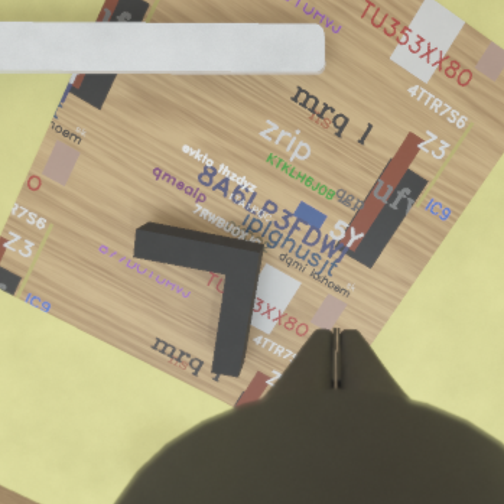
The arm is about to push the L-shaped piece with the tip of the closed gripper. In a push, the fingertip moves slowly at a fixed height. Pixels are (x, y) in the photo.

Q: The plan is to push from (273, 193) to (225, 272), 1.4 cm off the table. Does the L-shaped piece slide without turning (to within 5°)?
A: Yes.
